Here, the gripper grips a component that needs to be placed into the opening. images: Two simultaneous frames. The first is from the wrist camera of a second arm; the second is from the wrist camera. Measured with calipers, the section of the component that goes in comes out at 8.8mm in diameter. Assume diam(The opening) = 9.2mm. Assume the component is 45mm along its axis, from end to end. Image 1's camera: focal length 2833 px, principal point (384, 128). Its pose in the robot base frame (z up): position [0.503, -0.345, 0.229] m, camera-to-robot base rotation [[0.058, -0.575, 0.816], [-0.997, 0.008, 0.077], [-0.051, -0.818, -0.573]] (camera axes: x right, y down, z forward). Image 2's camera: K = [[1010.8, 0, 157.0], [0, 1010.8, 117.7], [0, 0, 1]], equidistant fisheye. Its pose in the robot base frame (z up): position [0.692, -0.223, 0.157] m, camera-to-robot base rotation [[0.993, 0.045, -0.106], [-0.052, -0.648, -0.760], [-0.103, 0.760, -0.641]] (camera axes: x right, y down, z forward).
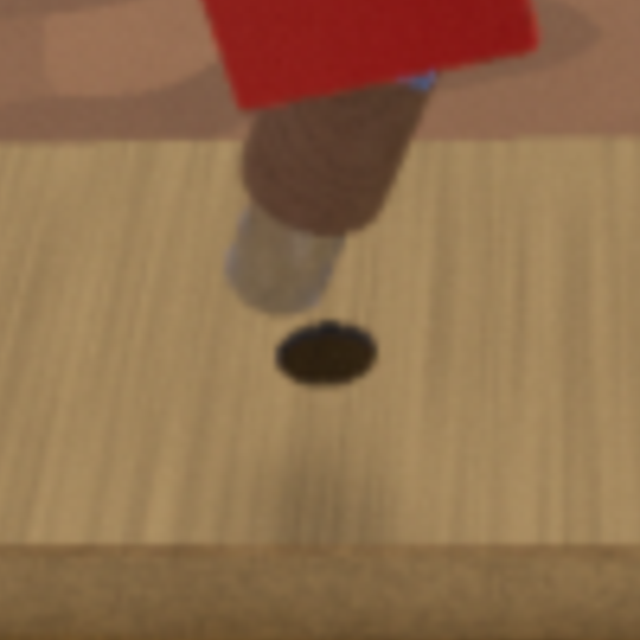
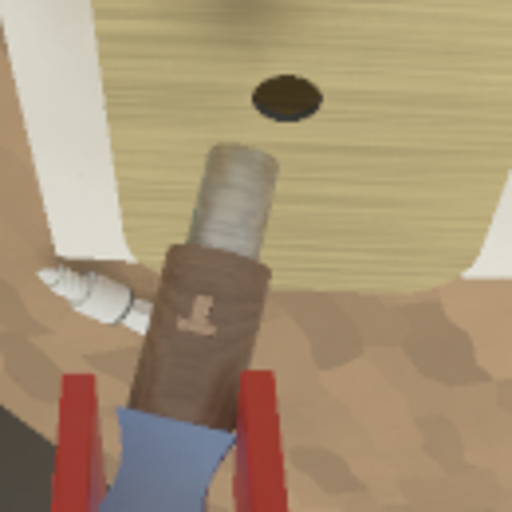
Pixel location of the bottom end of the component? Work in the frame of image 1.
(274, 277)

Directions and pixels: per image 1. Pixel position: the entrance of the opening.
(326, 353)

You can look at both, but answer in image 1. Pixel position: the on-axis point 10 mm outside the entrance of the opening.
(319, 263)

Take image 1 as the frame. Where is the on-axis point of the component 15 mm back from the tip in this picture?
(320, 160)

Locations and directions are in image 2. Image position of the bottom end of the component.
(244, 157)

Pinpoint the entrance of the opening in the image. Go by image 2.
(287, 99)

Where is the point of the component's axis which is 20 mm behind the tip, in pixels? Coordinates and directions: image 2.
(205, 319)

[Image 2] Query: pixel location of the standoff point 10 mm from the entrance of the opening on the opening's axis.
(285, 160)

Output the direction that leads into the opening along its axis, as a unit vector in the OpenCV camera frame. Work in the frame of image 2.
[0.10, -0.76, 0.64]

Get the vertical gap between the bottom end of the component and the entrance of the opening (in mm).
12.4

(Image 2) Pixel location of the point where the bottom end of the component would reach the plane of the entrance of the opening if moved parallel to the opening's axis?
(249, 80)

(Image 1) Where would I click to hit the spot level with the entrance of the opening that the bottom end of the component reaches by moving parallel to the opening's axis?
(284, 390)

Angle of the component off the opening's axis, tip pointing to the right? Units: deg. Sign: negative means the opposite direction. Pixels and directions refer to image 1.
-18

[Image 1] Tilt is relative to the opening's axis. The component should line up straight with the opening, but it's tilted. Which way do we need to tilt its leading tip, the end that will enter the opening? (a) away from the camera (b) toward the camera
b

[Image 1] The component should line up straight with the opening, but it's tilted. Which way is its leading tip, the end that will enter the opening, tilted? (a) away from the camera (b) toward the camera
a

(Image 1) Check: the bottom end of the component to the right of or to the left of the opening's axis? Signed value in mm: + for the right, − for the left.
-3.9

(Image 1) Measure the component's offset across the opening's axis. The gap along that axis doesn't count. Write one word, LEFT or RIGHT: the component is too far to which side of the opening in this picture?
LEFT

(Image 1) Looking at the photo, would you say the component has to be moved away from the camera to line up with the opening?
Yes

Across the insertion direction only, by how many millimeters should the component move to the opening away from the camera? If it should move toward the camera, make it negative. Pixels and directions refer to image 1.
+4.4 mm

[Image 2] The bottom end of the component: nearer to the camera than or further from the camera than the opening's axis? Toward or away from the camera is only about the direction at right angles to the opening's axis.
nearer

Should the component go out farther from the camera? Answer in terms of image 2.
Yes
